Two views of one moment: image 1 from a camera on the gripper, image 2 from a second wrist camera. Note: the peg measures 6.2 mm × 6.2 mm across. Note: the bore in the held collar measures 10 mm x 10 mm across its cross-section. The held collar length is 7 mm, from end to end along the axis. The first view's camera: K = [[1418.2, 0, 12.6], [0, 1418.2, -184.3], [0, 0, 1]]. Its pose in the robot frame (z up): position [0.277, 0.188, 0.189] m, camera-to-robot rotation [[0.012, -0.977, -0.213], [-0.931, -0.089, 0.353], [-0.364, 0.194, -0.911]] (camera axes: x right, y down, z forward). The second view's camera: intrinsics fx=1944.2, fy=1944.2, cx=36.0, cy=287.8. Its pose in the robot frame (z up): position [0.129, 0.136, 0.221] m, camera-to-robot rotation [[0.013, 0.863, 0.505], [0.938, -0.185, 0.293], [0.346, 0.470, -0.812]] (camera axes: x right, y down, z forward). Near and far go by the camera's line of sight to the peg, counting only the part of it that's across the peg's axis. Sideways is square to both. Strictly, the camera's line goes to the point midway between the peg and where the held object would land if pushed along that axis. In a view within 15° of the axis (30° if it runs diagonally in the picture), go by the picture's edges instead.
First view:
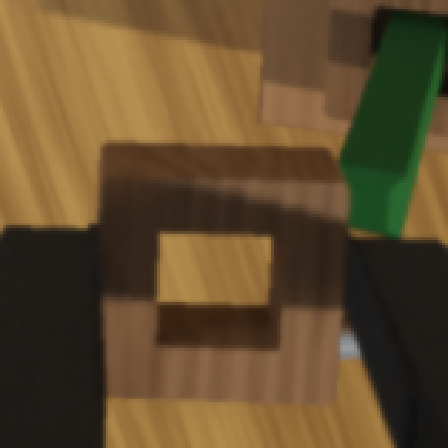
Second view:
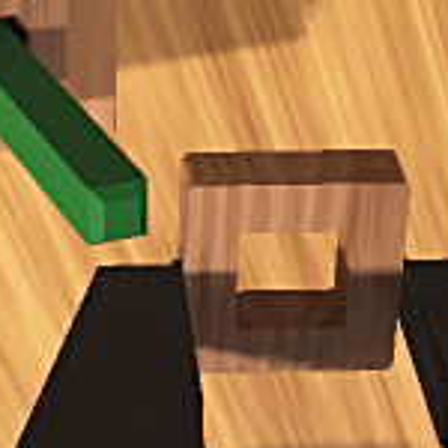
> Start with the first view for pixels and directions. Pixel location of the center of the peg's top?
(366, 207)

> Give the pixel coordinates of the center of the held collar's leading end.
(211, 250)

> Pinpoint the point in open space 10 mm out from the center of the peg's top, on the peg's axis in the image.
(350, 261)

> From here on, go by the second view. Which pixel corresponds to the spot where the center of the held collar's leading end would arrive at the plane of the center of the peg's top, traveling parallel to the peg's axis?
(230, 190)

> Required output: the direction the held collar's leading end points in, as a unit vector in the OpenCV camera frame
[-0.02, -0.52, 0.86]

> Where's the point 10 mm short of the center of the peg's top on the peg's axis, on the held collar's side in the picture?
(164, 266)

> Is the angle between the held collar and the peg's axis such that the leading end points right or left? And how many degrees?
16 deg right

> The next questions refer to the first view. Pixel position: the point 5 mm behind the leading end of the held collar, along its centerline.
(218, 280)

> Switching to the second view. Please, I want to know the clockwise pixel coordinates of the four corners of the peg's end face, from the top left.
(104, 203), (141, 196), (140, 231), (104, 238)

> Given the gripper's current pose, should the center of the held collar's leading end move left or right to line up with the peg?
Left

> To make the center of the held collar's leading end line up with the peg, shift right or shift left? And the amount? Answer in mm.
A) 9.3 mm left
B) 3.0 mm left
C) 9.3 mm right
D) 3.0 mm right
A

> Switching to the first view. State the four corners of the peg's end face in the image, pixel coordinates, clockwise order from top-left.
(346, 183), (390, 191), (387, 230), (343, 222)

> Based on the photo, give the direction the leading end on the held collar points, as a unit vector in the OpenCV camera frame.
[0.04, -0.20, 0.98]

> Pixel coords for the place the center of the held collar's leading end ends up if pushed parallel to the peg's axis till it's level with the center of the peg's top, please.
(240, 191)

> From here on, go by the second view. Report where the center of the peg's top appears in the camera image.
(122, 217)

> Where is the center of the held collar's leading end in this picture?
(283, 243)

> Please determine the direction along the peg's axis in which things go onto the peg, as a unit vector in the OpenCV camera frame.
[-0.35, -0.47, 0.81]

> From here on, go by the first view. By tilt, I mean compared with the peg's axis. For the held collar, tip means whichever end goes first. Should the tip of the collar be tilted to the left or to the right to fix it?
The tip should be tilted to the right.
